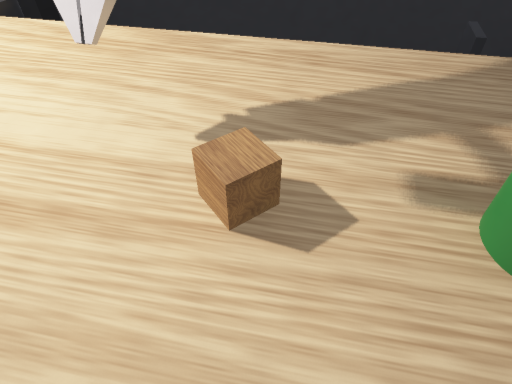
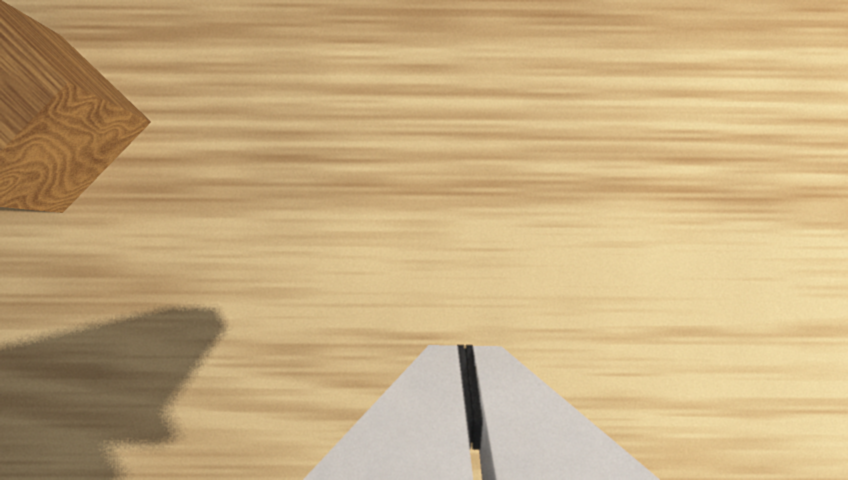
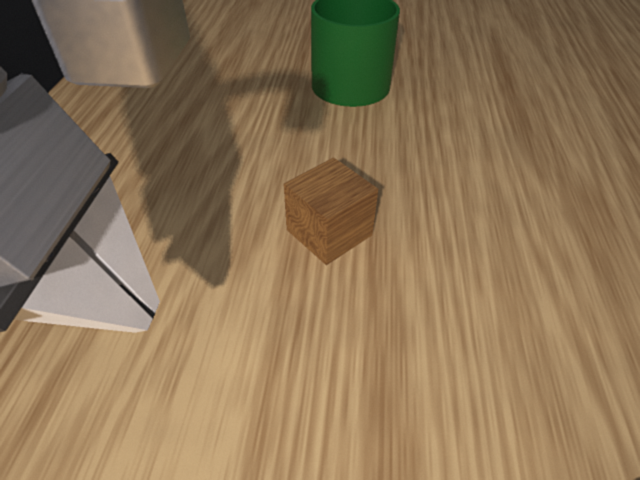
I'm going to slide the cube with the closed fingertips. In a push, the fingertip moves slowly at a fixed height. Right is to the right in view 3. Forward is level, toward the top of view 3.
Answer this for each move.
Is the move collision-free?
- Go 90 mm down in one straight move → No.
